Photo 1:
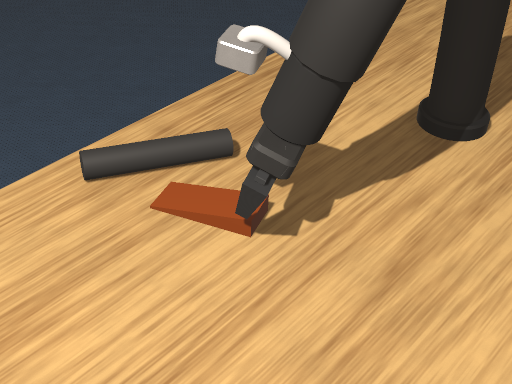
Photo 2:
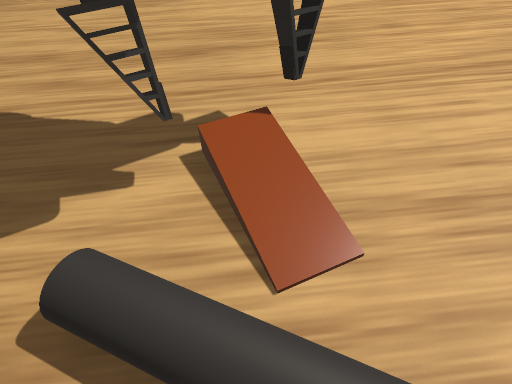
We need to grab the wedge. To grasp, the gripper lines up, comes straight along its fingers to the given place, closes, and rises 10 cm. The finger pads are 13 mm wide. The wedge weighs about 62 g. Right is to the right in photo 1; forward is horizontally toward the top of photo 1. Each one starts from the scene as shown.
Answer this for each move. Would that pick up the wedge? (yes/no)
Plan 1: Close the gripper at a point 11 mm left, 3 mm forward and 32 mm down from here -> yes
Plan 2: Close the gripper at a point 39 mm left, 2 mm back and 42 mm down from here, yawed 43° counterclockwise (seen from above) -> no
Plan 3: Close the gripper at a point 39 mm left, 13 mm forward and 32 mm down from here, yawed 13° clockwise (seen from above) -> yes
